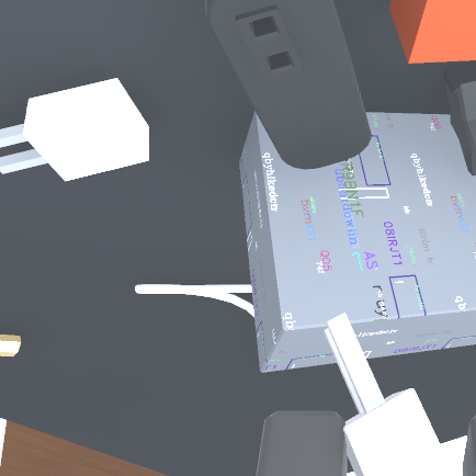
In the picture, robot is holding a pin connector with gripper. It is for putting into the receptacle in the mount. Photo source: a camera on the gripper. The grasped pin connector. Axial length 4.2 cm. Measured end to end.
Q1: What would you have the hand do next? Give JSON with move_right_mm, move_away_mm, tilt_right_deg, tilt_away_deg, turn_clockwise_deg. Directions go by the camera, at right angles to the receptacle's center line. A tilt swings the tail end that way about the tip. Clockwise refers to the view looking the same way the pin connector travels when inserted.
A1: {"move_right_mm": -3.3, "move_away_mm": -18.9, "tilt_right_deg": -14, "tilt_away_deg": -15, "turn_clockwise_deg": -12}

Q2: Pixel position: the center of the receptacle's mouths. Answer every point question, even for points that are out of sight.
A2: (270, 46)

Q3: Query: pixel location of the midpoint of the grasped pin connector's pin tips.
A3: (333, 322)

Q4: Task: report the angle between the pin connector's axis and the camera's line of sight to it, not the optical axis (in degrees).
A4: 85 degrees

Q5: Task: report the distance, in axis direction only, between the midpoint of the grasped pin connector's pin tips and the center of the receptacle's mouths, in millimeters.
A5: 57 mm

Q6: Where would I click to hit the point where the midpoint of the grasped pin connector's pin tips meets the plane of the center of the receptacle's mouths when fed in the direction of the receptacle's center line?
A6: (293, 96)

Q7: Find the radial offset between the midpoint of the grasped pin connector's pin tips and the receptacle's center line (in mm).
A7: 19 mm

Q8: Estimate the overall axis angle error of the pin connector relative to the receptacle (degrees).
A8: 20 degrees
